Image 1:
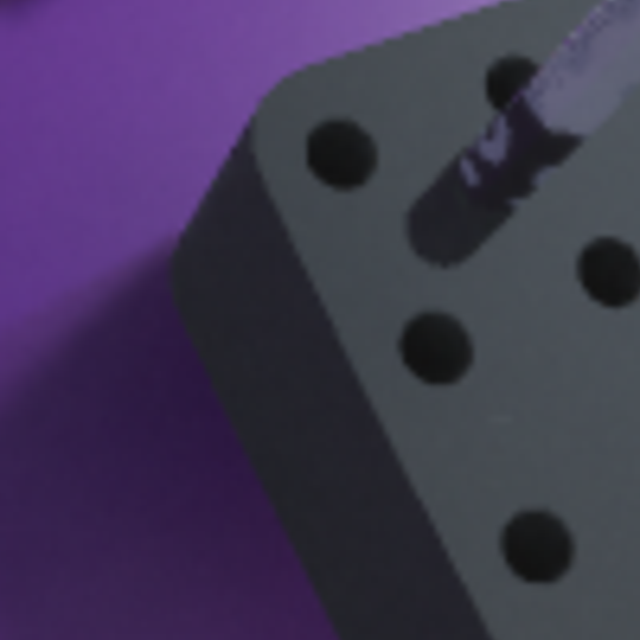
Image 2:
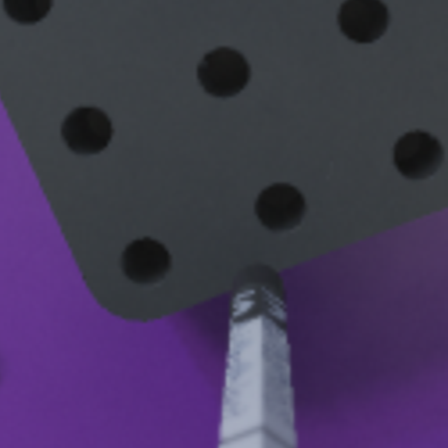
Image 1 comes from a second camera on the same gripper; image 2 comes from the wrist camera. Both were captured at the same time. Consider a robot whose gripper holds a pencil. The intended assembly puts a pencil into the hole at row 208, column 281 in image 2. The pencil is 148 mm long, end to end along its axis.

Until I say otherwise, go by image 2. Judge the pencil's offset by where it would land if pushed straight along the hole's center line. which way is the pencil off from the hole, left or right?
left
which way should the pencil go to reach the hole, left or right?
right
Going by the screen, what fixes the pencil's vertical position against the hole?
Bring it higher
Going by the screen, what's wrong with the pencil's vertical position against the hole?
It's low
